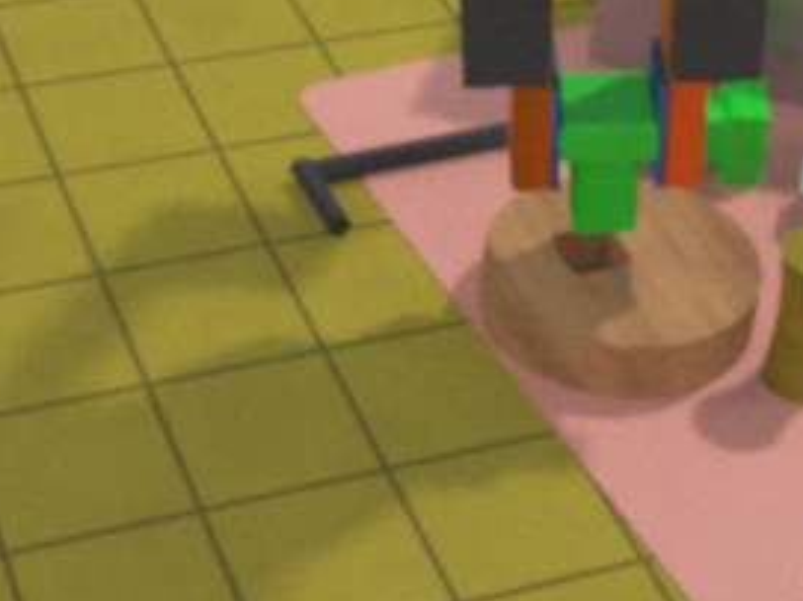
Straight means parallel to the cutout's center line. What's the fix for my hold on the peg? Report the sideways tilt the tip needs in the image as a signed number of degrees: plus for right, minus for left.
-4.6°
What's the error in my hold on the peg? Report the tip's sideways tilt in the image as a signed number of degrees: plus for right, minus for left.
4.6°
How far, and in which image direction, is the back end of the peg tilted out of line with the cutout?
4.6° to the left
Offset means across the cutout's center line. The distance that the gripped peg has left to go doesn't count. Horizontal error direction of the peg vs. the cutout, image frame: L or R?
R
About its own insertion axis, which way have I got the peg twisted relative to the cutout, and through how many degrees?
Clockwise, through 19.1 degrees.
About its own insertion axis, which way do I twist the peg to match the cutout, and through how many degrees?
Counterclockwise, through 19.1 degrees.
